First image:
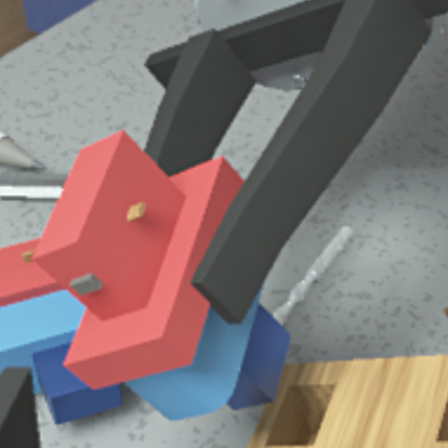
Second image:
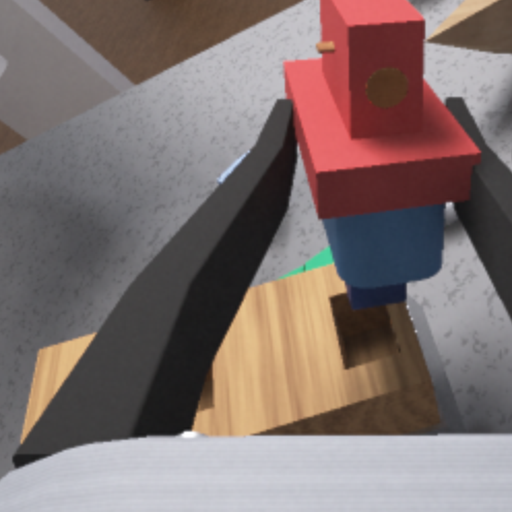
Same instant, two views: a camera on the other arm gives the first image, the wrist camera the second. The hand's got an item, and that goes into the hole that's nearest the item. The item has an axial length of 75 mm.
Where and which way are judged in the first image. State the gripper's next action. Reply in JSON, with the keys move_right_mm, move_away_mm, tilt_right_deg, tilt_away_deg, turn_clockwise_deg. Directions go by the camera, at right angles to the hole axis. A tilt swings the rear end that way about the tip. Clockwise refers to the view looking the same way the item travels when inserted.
{"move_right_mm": 4.3, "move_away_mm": -2.5, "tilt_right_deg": 15, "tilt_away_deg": 1, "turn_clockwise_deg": 1}

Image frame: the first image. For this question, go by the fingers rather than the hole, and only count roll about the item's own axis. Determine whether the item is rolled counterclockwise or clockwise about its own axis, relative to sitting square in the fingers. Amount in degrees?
12° counterclockwise

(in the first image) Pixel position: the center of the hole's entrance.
(301, 414)

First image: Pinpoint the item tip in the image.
(263, 373)

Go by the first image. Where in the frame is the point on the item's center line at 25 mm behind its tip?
(208, 320)

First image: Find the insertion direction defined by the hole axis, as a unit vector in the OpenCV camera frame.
[0.35, 0.70, 0.62]

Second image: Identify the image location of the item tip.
(369, 278)

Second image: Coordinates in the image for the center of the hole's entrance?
(363, 323)

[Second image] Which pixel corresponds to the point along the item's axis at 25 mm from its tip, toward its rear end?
(368, 196)

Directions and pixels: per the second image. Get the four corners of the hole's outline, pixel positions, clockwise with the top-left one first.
(328, 297), (379, 281), (401, 353), (344, 370)

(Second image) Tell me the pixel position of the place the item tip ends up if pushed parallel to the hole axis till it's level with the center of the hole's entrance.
(380, 317)

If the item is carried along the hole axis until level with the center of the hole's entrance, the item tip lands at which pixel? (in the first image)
(285, 416)

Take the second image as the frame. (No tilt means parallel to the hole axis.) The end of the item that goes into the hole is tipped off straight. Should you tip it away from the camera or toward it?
away

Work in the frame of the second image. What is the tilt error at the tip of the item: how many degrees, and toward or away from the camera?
10° toward the camera
